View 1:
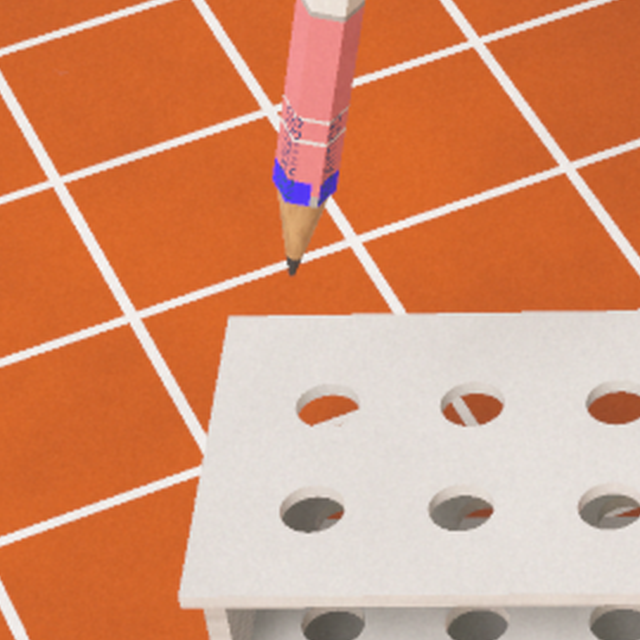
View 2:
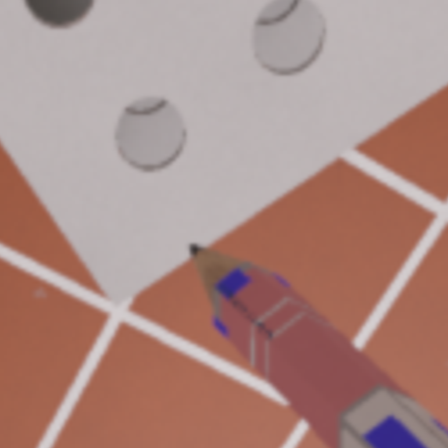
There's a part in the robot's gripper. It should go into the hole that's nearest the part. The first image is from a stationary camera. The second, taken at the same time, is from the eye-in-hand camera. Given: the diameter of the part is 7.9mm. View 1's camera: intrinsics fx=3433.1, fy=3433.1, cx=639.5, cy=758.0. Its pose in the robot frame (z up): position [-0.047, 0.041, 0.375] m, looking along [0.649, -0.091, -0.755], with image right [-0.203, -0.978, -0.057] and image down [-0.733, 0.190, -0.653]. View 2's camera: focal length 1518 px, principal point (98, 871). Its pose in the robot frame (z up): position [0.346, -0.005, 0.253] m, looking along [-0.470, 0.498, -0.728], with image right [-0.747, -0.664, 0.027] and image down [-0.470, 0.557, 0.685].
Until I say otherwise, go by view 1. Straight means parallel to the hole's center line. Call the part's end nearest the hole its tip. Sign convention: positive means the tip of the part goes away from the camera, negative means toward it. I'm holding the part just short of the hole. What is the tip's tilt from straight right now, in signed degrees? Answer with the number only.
9.3

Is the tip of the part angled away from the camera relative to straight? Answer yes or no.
yes

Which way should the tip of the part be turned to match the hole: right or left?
Right

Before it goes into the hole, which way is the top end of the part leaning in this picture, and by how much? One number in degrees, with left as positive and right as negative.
-12.0°

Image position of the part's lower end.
(291, 274)

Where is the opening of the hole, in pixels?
(312, 509)

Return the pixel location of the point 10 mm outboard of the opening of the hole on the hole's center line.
(302, 456)

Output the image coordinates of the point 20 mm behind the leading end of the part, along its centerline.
(307, 166)

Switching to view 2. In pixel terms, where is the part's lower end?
(191, 246)

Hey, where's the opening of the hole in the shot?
(150, 134)

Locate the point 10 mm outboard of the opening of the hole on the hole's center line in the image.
(154, 161)

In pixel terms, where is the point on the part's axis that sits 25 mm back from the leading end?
(276, 330)

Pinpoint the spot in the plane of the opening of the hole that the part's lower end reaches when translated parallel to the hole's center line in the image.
(168, 120)

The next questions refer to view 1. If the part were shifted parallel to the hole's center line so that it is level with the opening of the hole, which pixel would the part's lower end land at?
(332, 508)

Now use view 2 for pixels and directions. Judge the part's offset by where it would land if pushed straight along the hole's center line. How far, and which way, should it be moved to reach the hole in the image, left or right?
2.6 mm left

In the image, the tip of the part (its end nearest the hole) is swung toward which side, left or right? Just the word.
left

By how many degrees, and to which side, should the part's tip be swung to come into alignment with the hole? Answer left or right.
15.1 degrees, right
